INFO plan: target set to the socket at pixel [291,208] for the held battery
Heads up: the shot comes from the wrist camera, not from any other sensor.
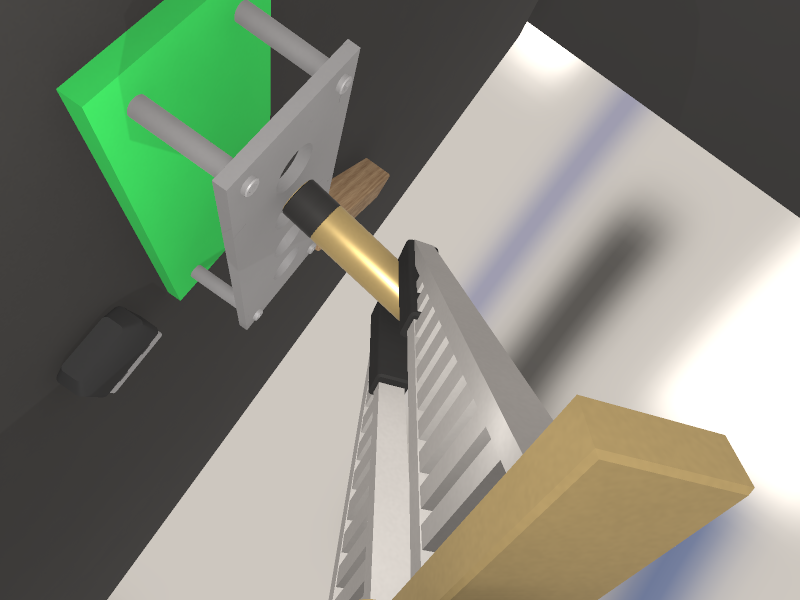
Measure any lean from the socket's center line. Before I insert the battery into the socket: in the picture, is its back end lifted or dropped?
Dropped
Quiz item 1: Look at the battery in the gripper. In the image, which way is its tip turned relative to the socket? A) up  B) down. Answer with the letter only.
A
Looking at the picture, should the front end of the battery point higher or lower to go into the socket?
lower
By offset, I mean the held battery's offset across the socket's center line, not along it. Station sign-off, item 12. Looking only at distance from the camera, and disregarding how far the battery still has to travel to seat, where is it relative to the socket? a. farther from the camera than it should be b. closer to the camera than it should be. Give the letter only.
b
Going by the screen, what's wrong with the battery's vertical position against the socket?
It's high
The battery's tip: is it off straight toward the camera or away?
Toward, by 5°.
